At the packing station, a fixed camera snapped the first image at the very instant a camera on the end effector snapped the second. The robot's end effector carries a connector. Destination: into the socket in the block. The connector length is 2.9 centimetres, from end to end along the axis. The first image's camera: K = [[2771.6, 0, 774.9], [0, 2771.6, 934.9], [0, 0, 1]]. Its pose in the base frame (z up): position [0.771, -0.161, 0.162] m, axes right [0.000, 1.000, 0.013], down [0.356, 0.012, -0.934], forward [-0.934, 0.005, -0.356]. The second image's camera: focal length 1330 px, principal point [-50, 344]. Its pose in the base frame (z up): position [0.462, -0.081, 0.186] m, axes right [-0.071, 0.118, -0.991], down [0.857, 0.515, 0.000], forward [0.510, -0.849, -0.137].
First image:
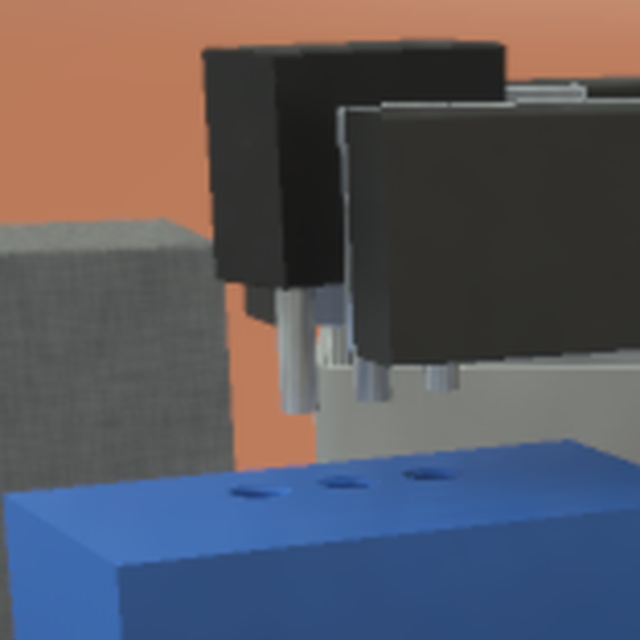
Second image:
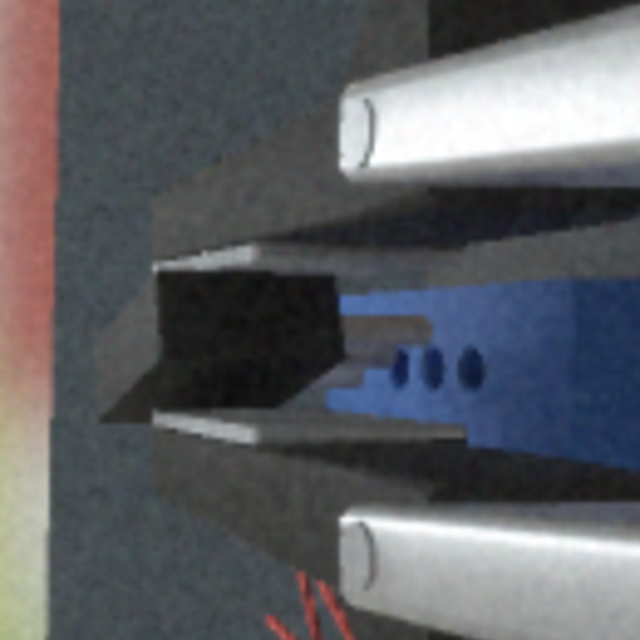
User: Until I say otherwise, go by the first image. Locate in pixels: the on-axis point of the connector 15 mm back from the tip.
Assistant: [365, 220]

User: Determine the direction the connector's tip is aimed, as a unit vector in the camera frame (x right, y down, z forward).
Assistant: [-0.01, 0.94, 0.35]

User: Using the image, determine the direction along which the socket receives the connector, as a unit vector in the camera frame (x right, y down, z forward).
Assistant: [-0.01, 0.93, 0.36]

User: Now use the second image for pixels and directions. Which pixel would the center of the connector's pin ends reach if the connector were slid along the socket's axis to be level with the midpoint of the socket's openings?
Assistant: [447, 354]

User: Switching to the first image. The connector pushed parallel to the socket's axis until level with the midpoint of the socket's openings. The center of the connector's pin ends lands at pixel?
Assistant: [375, 475]

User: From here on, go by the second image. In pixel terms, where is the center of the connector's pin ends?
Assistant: [389, 355]

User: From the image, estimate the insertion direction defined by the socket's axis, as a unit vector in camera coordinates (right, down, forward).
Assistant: [0.99, 0.00, 0.14]

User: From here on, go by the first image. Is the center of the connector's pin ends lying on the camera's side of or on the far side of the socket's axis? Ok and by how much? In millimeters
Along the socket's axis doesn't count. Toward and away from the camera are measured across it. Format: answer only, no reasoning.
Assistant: 2.8 mm to the far side

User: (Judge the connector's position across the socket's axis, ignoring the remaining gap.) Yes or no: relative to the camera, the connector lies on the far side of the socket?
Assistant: Yes

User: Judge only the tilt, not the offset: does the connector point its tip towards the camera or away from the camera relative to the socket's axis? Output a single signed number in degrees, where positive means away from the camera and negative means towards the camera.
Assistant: -1

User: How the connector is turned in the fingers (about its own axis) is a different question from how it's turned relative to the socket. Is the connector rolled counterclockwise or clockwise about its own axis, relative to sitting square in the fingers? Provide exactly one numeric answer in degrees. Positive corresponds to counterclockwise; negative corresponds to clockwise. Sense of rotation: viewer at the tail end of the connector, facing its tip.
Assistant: 18

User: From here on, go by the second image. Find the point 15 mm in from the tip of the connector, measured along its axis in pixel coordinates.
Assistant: [254, 353]

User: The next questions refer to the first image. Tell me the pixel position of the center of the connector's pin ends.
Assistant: [372, 399]

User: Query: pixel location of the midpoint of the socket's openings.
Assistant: [347, 482]

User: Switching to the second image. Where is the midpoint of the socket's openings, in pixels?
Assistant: [432, 369]

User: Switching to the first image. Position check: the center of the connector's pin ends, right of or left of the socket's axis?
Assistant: Right

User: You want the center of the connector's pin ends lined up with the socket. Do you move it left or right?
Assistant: Left

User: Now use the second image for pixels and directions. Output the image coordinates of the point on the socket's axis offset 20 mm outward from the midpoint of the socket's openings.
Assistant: [257, 369]

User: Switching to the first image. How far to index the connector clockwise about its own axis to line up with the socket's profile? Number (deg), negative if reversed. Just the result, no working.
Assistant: 18

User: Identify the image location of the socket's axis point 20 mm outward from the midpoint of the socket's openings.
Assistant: [337, 244]

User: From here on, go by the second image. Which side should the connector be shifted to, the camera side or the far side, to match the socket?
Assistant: The far side, 3.3 mm.
